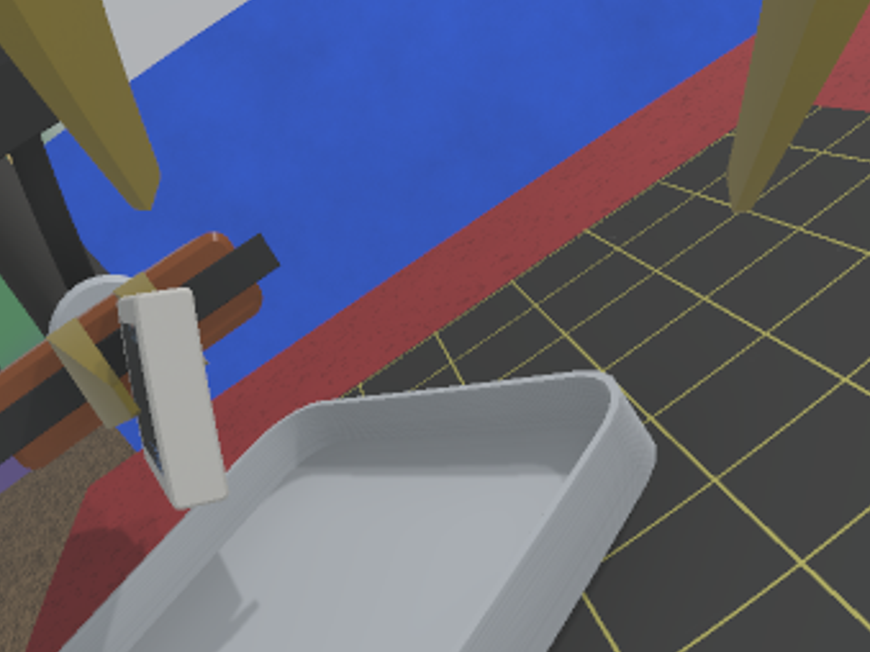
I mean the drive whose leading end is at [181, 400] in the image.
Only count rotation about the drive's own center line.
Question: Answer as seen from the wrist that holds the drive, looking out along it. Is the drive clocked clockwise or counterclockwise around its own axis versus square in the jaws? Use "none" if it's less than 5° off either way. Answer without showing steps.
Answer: Counterclockwise
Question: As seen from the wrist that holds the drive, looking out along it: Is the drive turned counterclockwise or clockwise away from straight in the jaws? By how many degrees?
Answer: 25° counterclockwise
